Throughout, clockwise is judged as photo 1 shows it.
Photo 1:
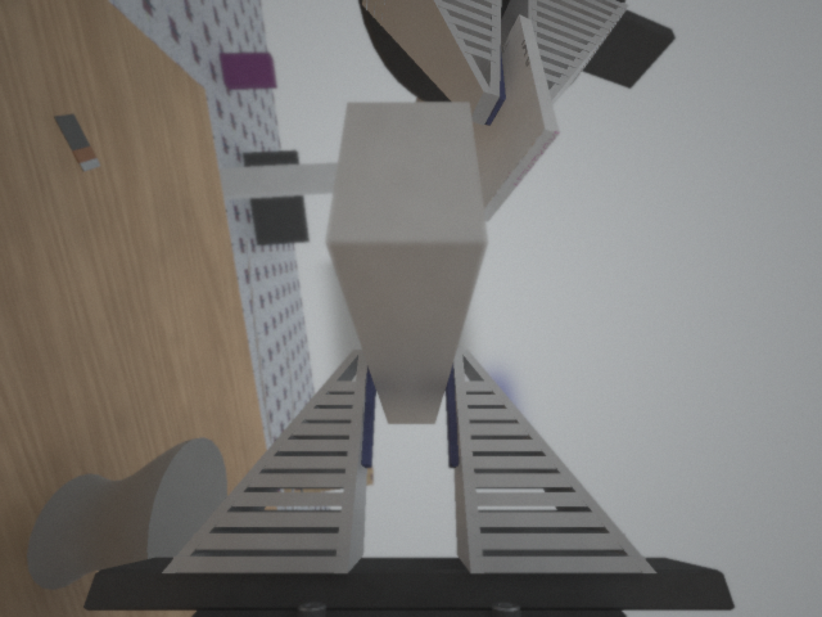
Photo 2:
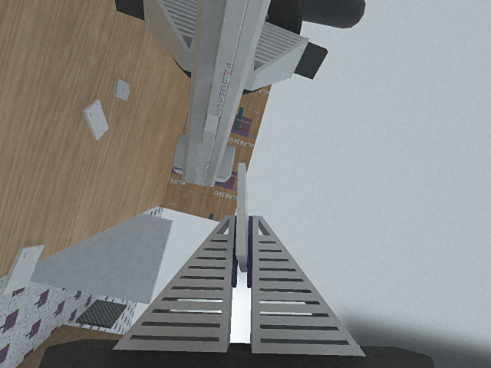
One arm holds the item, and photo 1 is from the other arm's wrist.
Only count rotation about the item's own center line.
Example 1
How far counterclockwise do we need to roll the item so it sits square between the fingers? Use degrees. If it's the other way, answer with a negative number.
4
